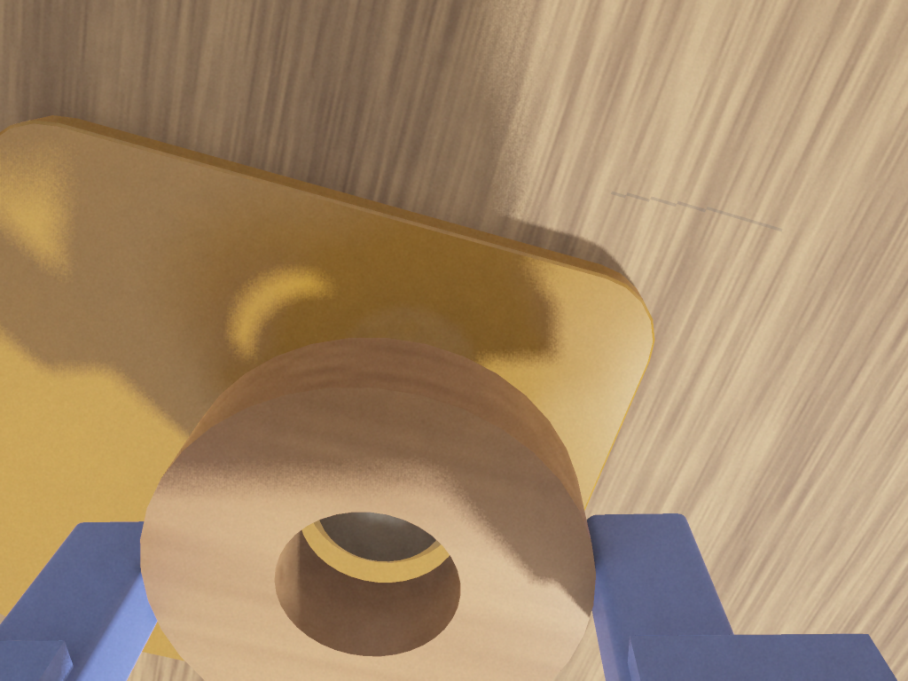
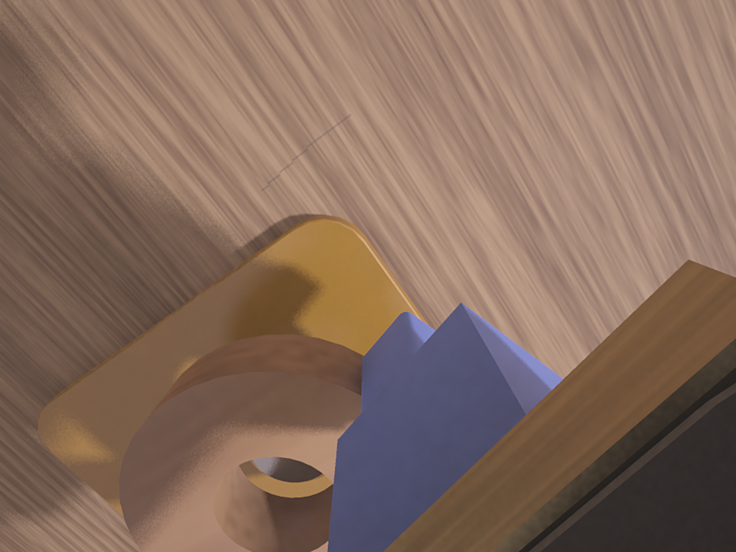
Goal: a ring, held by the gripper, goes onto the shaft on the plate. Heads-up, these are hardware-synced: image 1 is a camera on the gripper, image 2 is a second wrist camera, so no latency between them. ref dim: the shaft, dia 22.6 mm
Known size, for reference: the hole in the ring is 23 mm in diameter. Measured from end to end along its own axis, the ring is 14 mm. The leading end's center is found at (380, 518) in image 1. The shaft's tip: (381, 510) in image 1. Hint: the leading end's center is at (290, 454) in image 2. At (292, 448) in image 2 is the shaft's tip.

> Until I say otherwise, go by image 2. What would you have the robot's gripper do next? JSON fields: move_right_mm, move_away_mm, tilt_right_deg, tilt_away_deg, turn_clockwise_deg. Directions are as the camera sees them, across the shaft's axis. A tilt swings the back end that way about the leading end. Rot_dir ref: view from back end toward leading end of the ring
{"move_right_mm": -0.1, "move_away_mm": 0.0, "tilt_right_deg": 0, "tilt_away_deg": 0, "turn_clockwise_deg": 0}
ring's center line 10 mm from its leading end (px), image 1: (371, 568)
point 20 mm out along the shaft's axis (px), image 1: (362, 615)
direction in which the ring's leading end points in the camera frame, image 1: [0.03, -0.41, 0.91]
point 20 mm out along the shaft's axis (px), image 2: (271, 532)
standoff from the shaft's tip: 1.9 mm
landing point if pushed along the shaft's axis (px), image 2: (292, 448)
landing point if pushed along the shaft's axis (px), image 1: (382, 510)
